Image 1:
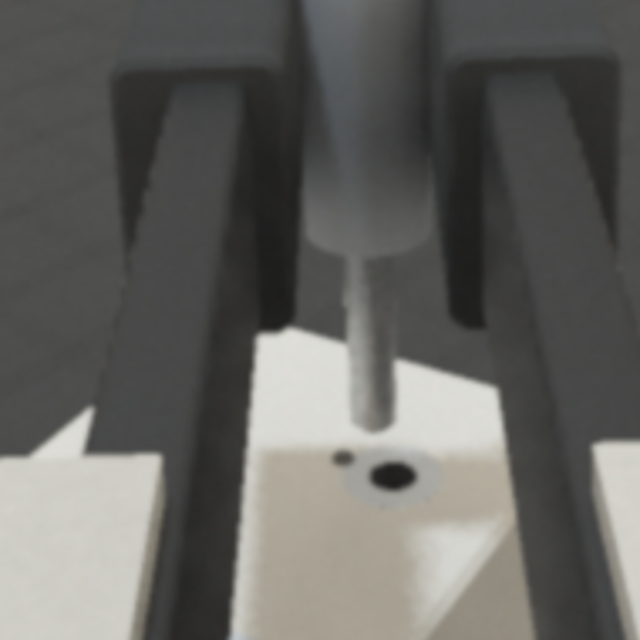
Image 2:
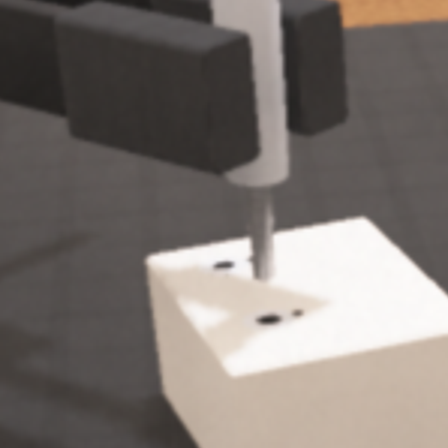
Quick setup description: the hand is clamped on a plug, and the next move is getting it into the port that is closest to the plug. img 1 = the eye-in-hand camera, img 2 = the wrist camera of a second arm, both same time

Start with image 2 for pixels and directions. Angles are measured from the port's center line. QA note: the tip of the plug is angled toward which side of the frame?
Left
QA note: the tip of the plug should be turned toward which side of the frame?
Right
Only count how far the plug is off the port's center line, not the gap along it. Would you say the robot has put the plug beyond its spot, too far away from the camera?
Yes
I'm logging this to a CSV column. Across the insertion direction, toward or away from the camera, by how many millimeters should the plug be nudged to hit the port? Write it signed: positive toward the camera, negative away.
2.2
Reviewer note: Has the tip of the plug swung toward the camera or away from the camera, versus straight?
The tip has swung 2.2° away from the camera.
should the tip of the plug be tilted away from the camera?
no
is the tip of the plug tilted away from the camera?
yes
